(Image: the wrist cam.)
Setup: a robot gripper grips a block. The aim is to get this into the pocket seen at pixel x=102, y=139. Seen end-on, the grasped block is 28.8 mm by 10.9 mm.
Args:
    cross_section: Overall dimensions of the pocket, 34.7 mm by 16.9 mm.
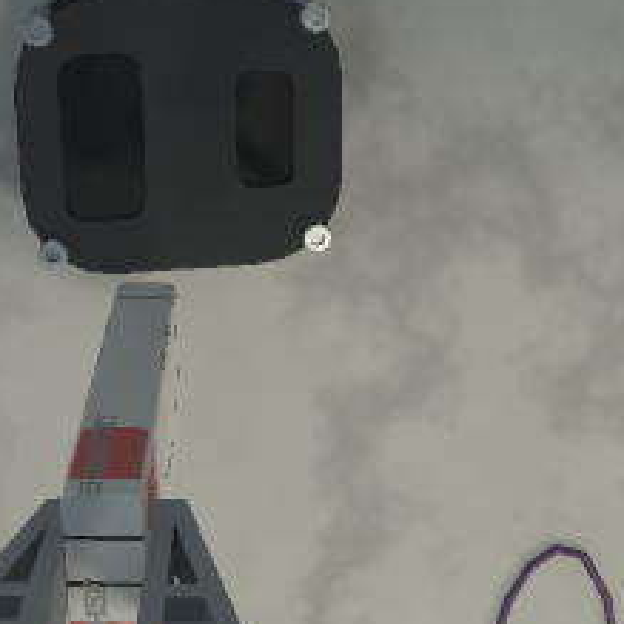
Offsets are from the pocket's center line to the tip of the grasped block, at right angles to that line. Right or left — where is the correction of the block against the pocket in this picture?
Left
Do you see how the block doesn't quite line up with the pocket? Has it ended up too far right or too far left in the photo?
It's ended up too far right.
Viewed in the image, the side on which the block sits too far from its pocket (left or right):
Right
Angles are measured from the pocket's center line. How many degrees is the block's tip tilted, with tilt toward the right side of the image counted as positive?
7°
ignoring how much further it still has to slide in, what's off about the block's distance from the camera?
it's too far
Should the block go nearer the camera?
Yes
